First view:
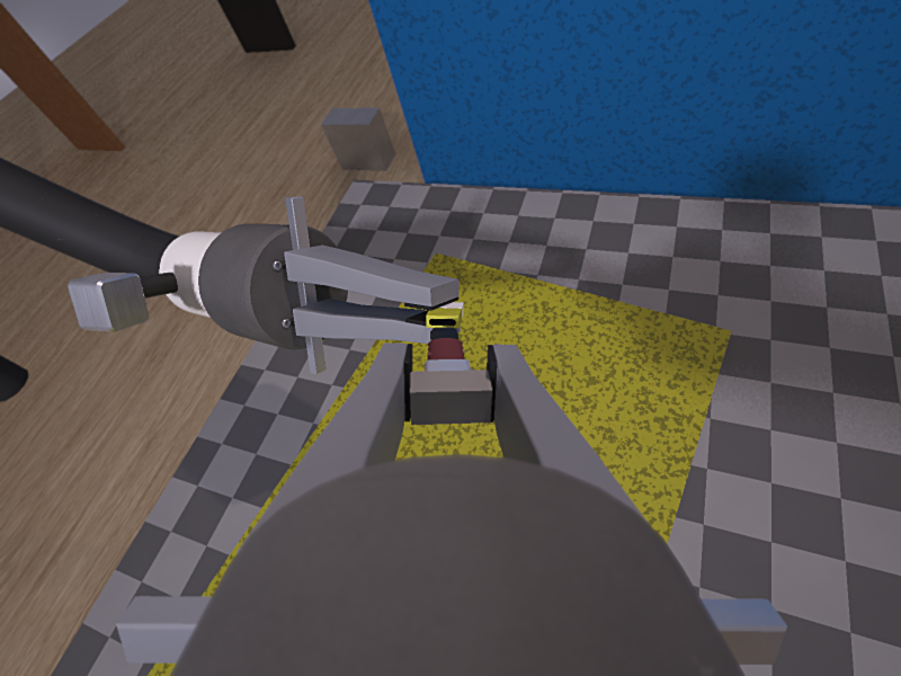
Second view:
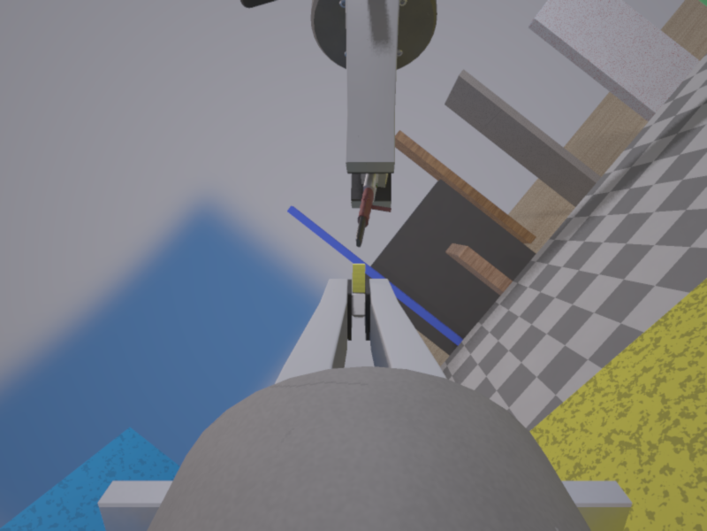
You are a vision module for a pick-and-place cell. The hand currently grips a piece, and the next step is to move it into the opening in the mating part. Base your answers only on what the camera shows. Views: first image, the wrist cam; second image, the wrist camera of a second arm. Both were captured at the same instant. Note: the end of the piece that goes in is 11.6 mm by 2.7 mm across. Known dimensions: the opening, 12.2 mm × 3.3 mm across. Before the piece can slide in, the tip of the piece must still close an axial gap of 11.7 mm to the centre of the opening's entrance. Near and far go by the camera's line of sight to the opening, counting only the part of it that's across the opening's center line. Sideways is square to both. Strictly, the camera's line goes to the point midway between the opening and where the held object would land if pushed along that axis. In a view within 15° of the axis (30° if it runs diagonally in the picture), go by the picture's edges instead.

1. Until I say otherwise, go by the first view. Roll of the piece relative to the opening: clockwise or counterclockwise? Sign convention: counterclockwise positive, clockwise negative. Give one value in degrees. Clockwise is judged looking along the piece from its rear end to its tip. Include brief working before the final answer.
Across its tip, its midline runs from [432, 329] to [454, 329]
Matched to the opening, that would run from [432, 330] to [454, 329]
So it's rolled about 2° clockwise
Answer: -2
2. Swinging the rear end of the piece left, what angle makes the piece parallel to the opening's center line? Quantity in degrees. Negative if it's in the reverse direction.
+13
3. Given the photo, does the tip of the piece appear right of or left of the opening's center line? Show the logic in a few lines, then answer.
Tip at [443, 329], opening at [442, 322]
Gap along the axis ≈ 11.7 mm
Pushed straight in, it lands at [447, 321]
Its miss has a component of 4.0 px right
Scale that way ≈ 2.24 px/mm
Offset = 4.0 / 2.24 = 1.8 mm
Answer: Right
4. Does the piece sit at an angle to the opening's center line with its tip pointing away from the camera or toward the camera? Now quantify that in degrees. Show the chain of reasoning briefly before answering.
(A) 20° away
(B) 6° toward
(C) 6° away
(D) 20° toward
Tip at [443, 329]
50 mm back along its center line: [450, 402]
If it were straight, that would be at [423, 379]
The difference has a component of 13.4 px away from the camera
At about 2.71 px/mm, that's 13.4 / 2.71 = 4.9 mm
Its rear end leans asin(4.9 / 50) = 6° that way, so its tip points toward the camera
Answer: B
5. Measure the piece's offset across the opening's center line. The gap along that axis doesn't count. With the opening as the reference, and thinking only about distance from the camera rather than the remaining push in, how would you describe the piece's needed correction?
Further from the camera
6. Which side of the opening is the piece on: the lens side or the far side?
the lens side
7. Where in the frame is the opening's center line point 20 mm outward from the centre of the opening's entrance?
[435, 337]
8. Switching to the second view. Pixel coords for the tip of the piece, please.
[358, 243]
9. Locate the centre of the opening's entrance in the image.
[359, 266]
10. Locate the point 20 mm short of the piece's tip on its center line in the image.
[366, 207]
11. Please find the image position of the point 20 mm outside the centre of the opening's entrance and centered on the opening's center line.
[359, 225]
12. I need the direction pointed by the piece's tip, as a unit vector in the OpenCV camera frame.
[-0.20, 0.92, -0.33]
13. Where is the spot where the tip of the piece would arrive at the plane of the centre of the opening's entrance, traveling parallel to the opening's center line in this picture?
[357, 267]
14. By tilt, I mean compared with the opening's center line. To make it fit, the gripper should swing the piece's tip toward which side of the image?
Right
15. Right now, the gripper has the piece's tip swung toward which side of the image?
Left
